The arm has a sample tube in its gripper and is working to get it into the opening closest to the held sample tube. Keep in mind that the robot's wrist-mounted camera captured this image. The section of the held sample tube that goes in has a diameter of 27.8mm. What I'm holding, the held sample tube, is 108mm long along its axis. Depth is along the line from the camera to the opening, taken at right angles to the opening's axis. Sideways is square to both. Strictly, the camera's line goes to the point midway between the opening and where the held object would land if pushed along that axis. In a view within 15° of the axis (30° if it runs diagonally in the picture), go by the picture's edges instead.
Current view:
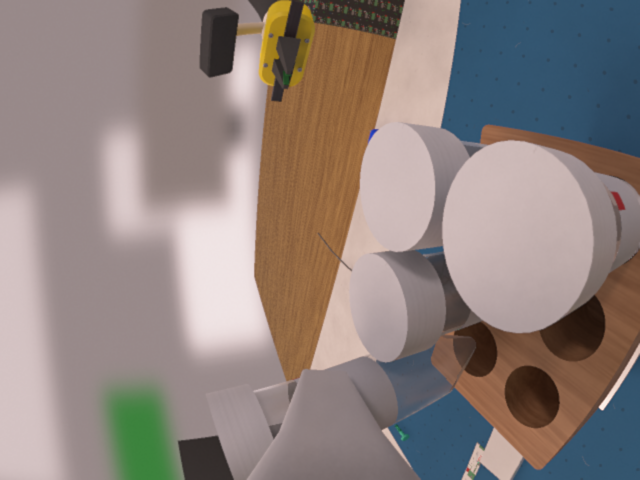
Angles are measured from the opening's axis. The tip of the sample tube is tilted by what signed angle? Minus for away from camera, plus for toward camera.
-2°
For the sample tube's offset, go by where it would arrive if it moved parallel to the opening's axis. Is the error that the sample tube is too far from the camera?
No
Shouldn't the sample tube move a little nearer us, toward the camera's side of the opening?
No
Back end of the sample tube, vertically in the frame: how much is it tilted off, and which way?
5°, down
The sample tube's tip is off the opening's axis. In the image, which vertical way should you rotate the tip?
Down
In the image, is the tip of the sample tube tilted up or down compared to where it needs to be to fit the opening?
up
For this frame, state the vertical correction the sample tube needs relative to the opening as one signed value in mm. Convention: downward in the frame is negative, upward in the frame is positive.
-2.6 mm
